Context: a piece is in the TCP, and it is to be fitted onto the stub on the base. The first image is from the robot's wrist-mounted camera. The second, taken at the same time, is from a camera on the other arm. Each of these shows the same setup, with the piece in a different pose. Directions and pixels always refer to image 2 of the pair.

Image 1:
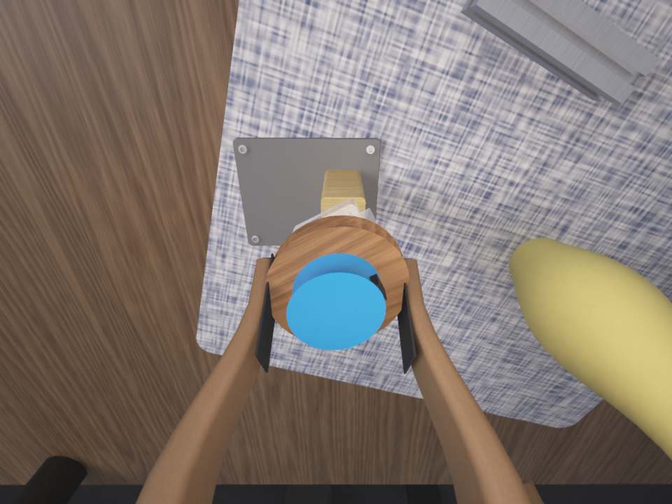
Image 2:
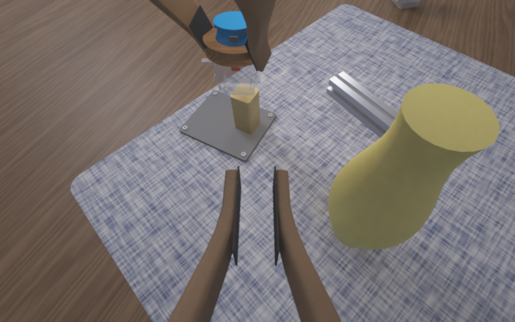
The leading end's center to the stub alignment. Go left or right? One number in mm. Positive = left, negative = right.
-4.7

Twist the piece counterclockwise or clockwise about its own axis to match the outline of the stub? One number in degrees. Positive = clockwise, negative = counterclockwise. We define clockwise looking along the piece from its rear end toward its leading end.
27.8

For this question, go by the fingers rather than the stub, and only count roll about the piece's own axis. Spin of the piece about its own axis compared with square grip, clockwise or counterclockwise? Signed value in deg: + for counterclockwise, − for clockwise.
27.8

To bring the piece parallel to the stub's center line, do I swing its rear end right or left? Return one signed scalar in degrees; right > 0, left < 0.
-2.9

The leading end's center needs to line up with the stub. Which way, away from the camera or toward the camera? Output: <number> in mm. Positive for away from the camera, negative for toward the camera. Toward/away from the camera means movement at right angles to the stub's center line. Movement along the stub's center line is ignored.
2.7

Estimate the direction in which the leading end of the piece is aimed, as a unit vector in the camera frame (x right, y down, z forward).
[-0.01, 0.59, 0.80]

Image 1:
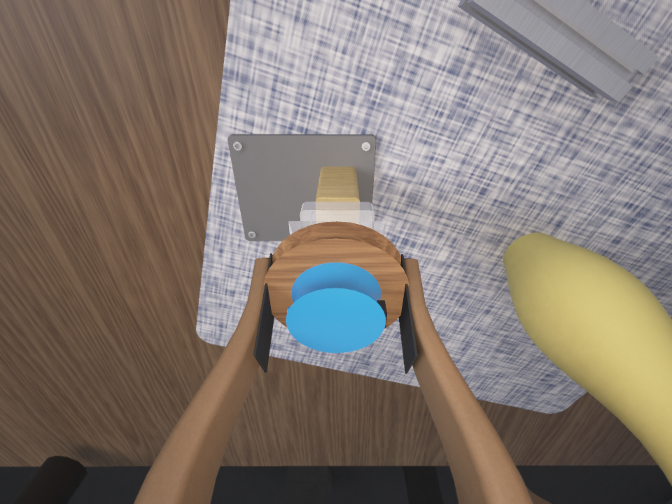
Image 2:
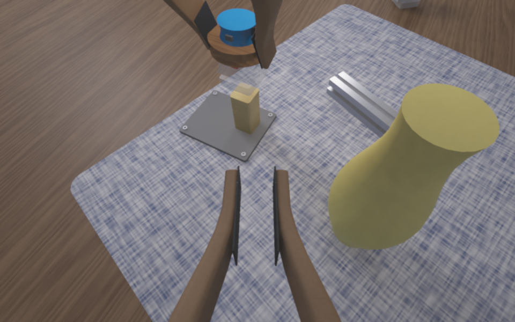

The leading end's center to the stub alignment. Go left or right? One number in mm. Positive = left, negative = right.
0.0

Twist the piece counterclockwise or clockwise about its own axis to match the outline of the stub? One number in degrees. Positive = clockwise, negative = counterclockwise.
0.0

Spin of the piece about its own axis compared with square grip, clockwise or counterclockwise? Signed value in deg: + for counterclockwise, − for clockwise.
0.0

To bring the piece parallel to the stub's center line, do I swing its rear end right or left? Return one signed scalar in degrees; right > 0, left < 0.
0.0

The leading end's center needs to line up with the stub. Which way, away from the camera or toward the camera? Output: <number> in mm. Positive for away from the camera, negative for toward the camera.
0.0

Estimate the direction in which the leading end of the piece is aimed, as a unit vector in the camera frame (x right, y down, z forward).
[0.03, 0.53, 0.85]

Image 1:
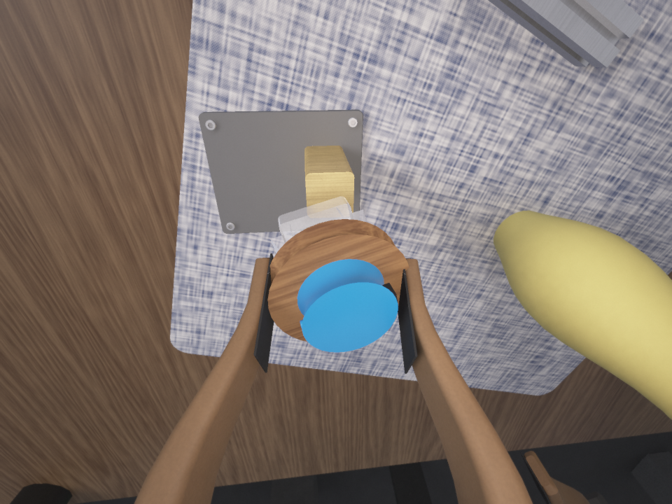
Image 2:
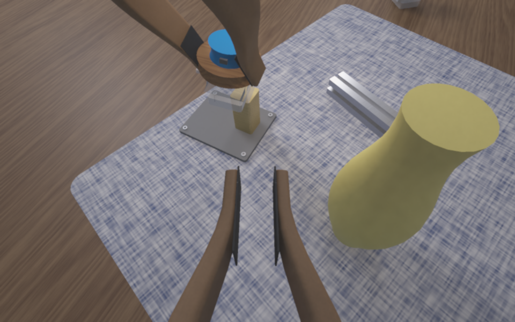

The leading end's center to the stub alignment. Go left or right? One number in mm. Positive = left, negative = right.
-13.1

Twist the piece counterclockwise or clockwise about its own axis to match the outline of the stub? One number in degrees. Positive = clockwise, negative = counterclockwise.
13.5

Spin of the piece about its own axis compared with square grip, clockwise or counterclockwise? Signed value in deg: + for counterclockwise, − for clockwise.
13.7

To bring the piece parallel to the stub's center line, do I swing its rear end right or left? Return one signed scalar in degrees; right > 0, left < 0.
-6.0

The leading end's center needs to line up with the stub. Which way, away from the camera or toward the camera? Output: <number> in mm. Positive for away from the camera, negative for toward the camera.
9.1

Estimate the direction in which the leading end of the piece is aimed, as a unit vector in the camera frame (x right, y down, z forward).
[-0.08, 0.49, 0.87]

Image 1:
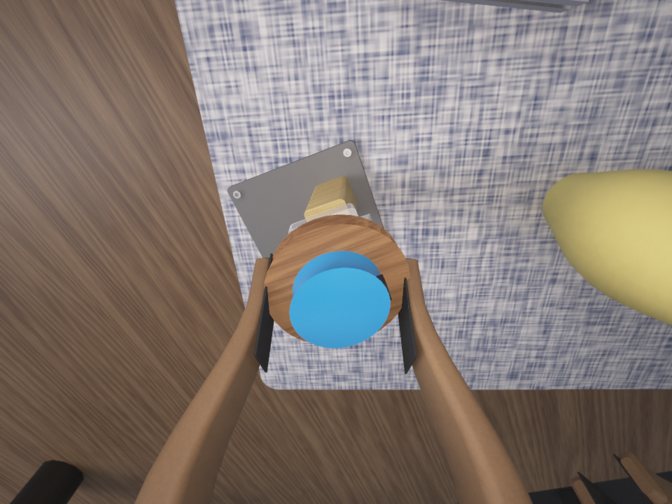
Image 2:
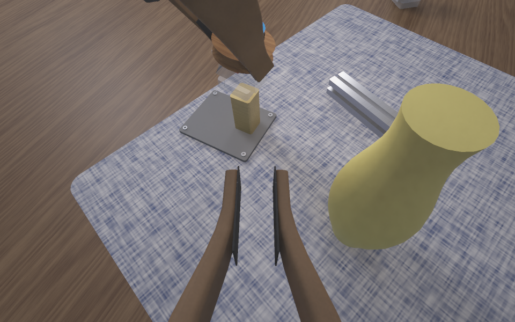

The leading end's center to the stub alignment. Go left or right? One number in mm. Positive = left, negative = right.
-2.2

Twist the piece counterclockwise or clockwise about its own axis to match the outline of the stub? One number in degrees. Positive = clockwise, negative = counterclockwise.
-1.1

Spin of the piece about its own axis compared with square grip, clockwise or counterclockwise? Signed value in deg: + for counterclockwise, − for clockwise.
19.8

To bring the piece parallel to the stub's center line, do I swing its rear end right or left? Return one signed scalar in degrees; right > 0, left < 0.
-7.2

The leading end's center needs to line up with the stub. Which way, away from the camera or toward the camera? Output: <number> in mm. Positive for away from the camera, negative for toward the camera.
3.2

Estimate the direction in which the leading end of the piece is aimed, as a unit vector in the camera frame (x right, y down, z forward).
[-0.10, 0.50, 0.86]

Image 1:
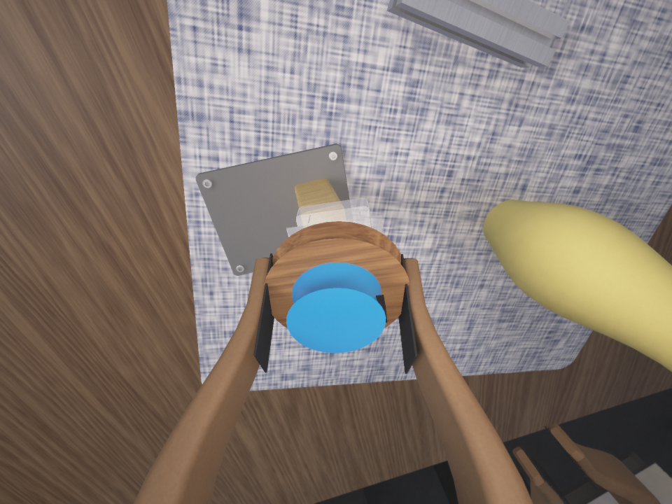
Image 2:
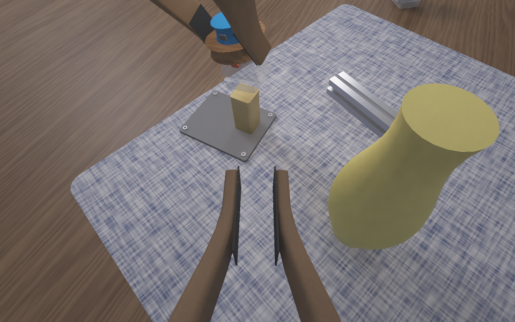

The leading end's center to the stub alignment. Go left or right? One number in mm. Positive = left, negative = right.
4.7

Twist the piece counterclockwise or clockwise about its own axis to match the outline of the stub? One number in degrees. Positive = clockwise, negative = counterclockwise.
-0.6

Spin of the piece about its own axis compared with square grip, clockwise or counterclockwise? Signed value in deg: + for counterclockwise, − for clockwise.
8.9

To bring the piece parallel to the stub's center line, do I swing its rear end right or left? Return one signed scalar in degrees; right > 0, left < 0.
11.0

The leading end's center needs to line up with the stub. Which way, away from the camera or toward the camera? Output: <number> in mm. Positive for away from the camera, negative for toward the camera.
-0.6

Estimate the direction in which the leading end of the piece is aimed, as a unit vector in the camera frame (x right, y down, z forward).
[0.23, 0.57, 0.79]

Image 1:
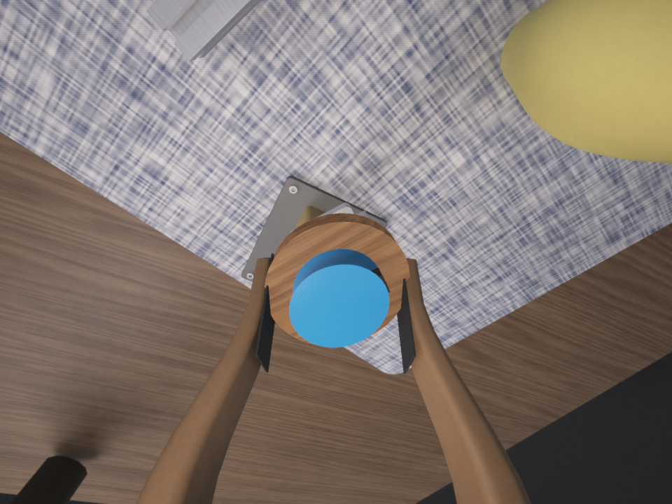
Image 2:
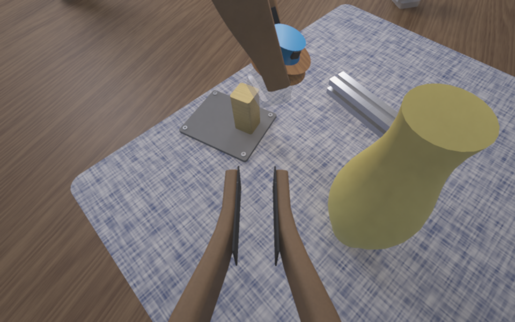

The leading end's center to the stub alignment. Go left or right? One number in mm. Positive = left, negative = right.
20.1

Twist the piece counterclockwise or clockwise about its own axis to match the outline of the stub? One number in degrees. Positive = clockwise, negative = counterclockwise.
-34.5

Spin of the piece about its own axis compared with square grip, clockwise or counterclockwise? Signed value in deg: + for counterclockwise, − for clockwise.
27.9

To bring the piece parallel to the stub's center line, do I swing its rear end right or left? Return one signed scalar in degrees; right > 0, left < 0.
-15.1

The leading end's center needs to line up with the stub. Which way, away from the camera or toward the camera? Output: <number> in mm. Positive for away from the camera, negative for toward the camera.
10.0

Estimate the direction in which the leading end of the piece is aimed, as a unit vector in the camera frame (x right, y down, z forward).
[-0.23, 0.51, 0.83]
